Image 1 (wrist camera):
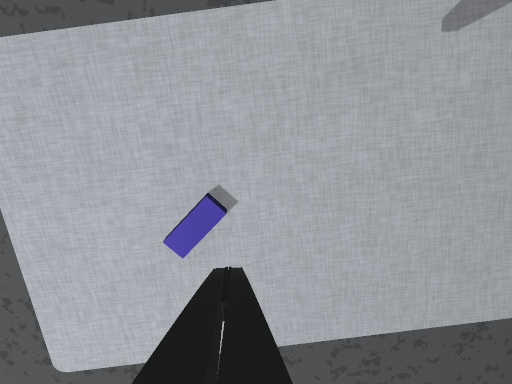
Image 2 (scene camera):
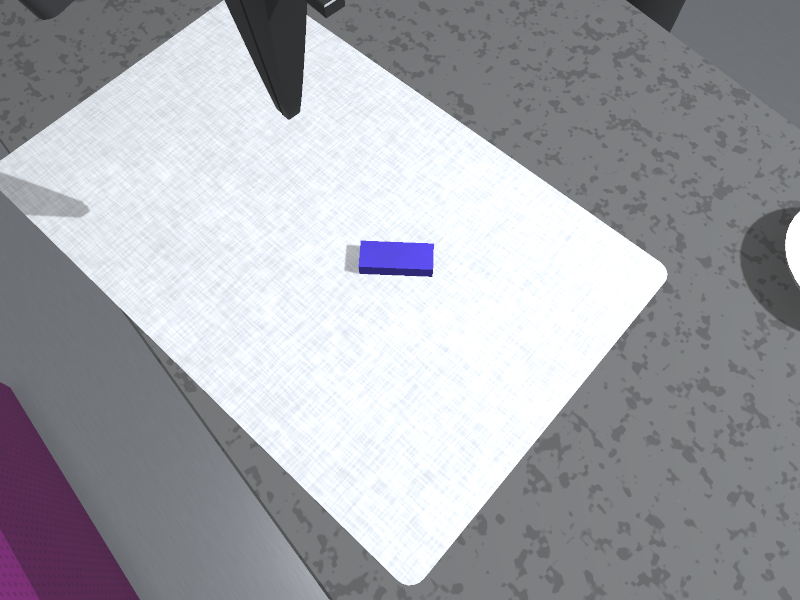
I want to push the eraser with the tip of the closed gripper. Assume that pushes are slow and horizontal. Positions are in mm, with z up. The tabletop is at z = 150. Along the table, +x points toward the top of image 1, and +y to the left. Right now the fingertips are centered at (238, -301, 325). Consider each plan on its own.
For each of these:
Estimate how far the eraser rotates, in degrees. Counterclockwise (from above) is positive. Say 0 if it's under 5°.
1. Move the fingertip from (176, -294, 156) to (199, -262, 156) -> 26
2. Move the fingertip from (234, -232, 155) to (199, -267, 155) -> -32
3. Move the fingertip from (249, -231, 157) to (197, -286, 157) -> -50
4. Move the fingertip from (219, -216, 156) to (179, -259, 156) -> 43
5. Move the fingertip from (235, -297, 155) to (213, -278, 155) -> 0
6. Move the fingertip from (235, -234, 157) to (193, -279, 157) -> -49
